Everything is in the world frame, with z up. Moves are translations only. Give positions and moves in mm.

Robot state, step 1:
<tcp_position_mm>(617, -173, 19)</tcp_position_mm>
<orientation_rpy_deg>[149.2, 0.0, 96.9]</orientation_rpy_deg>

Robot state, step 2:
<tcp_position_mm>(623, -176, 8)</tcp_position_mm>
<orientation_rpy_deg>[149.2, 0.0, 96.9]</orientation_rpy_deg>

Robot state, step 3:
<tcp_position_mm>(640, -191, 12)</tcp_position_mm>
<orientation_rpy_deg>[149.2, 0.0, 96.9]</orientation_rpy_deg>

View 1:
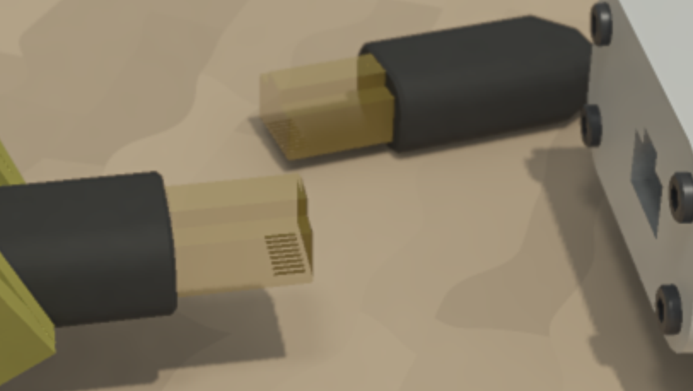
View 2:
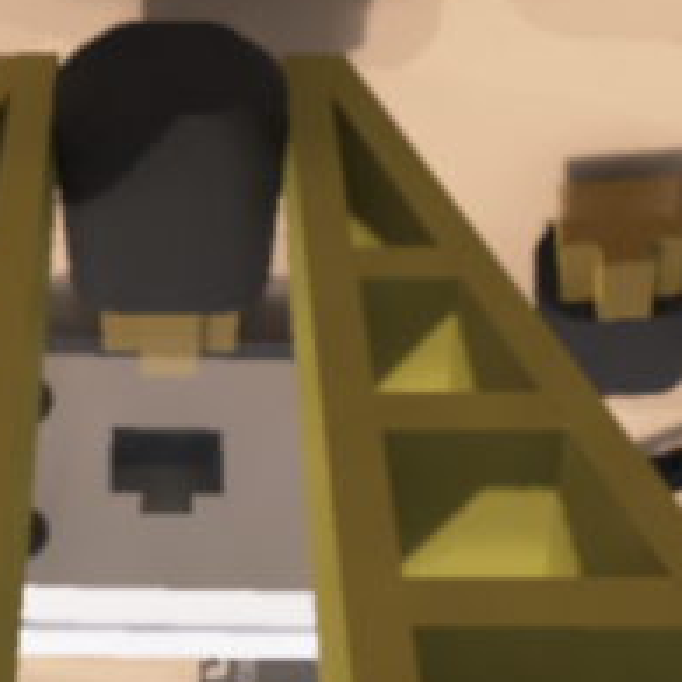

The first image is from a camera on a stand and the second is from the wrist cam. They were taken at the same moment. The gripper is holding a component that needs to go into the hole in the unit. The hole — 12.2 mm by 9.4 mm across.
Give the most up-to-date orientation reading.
[149.2, 0.0, 96.9]
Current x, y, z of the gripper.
(640, -191, 12)
